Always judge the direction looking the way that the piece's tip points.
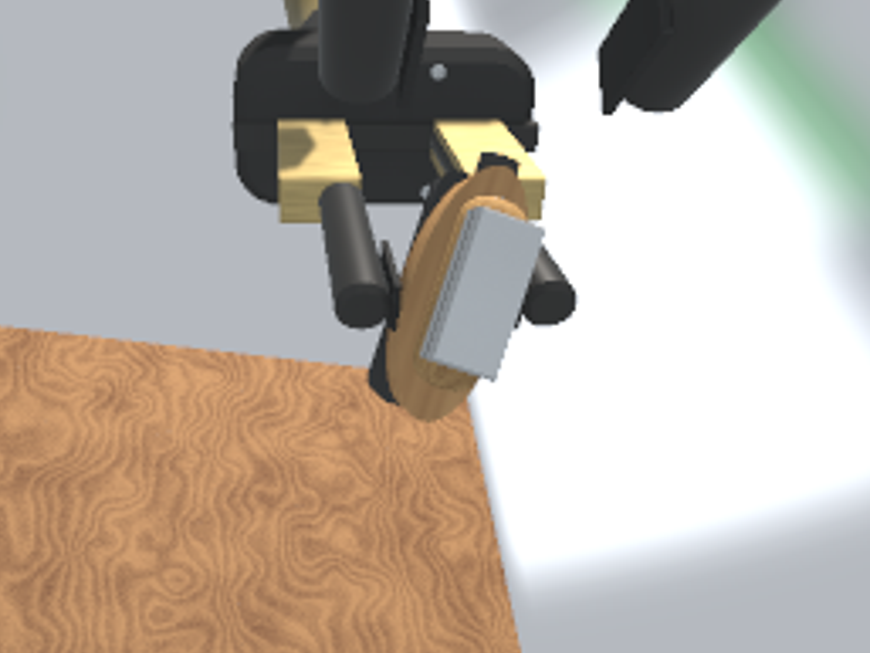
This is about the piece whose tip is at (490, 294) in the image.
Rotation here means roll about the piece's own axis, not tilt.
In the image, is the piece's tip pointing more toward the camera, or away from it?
toward
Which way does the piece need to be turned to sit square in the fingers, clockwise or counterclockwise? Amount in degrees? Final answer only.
clockwise, 19°
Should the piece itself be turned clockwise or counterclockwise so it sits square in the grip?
clockwise
